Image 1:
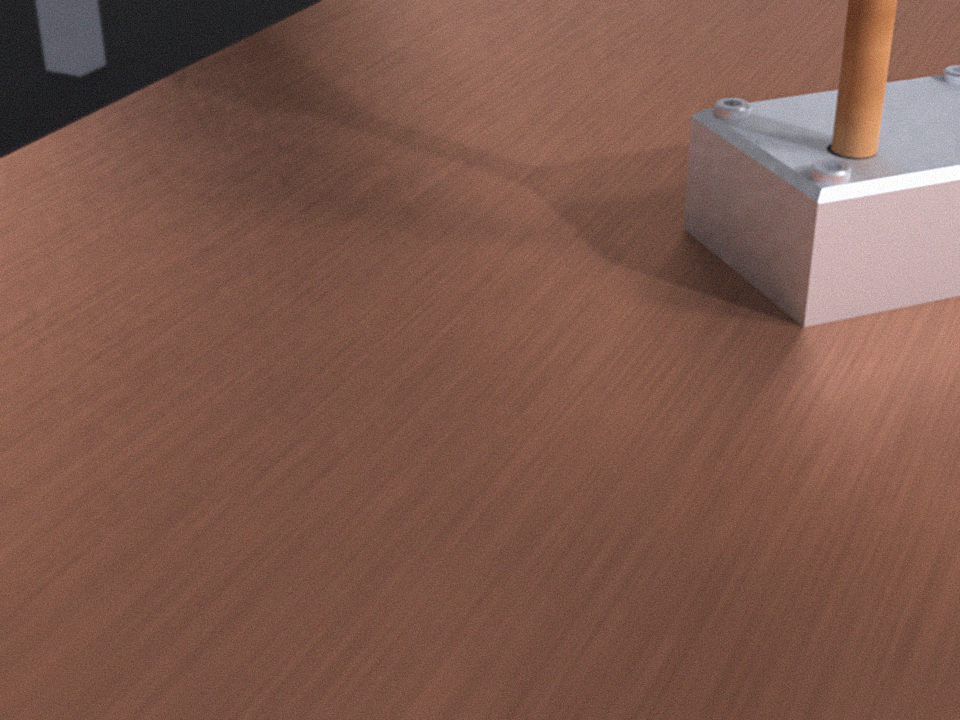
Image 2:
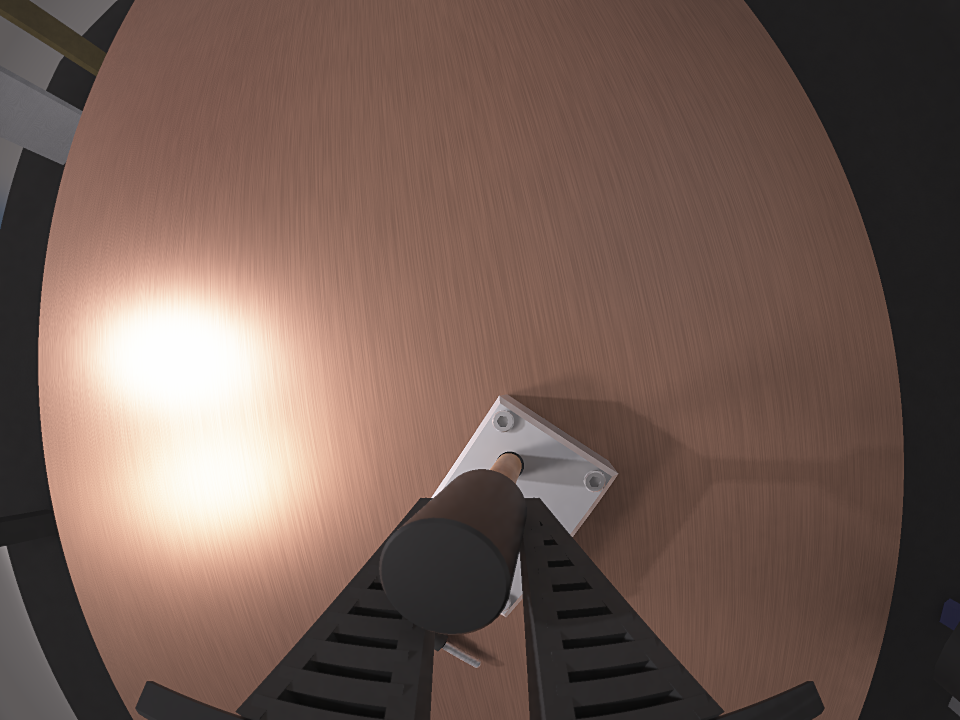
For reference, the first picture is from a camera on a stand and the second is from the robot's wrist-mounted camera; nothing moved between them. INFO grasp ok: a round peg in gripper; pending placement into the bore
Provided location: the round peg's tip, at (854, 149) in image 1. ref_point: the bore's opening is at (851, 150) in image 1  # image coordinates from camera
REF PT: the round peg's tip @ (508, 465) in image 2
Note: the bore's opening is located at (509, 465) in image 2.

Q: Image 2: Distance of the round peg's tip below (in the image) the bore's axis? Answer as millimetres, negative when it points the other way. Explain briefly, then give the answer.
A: Tip at (508, 465), bore at (509, 465)
Gap along the axis ≈ 0.2 mm
Pushed straight in, it lands at (508, 465)
Its miss has a component of 0.5 px down in the image
Scale that way ≈ 3.22 px/mm
Offset = 0.5 / 3.22 = 0.2 mm
So: 0.2
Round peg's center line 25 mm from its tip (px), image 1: (871, 8)
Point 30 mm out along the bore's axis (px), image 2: (496, 489)
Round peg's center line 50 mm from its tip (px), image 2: (480, 515)
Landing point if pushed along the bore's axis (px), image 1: (853, 150)
